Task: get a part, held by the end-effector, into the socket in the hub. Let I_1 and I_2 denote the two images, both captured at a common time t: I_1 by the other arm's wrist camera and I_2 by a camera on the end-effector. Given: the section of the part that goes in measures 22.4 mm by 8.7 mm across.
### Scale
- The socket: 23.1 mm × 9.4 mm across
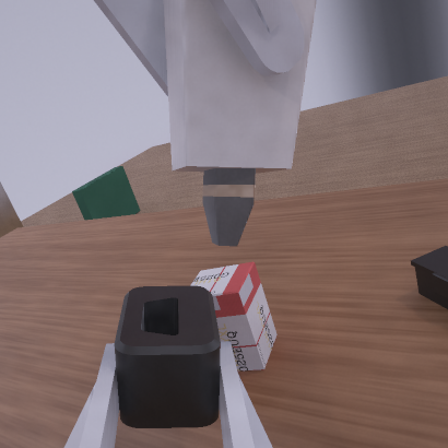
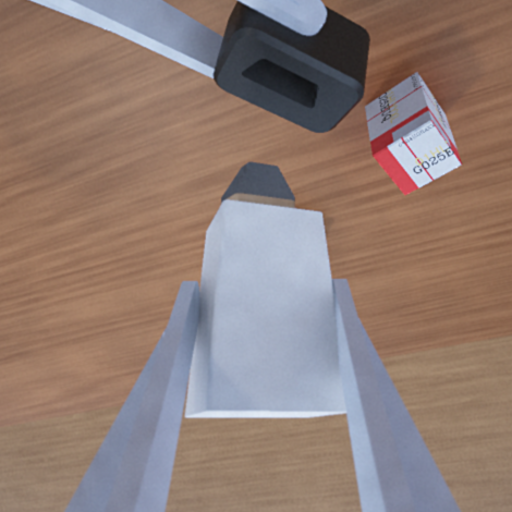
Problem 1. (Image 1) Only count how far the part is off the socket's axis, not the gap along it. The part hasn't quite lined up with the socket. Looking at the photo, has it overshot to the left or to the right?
It has overshot to the right.
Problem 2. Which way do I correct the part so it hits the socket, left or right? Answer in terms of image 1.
left
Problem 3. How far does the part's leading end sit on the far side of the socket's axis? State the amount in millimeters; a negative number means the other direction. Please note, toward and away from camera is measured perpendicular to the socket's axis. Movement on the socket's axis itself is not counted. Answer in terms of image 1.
4.2
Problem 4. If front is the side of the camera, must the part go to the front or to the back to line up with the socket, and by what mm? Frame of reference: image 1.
To the front, 4.2 mm.
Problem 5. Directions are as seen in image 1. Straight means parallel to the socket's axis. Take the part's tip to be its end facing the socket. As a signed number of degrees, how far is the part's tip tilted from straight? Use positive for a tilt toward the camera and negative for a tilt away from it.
+12°
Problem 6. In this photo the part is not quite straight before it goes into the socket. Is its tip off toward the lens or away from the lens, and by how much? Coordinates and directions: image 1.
Toward the lens, 12°
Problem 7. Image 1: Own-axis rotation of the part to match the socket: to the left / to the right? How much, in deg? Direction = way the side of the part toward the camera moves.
7° left
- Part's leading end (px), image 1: [223, 244]
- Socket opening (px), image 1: [160, 315]
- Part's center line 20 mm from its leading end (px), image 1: [227, 160]
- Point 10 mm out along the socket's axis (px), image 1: [159, 279]
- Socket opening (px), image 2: [284, 82]
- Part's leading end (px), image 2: [261, 167]
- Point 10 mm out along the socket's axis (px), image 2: [278, 110]
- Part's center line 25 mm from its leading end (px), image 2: [262, 247]
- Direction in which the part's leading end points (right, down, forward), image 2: [-0.01, -0.95, 0.31]
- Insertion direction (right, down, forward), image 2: [0.16, -0.90, 0.41]
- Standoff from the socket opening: 17.6 mm
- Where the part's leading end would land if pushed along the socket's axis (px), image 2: [271, 120]
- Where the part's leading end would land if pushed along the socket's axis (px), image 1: [222, 308]
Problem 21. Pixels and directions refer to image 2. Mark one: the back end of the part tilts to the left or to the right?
right
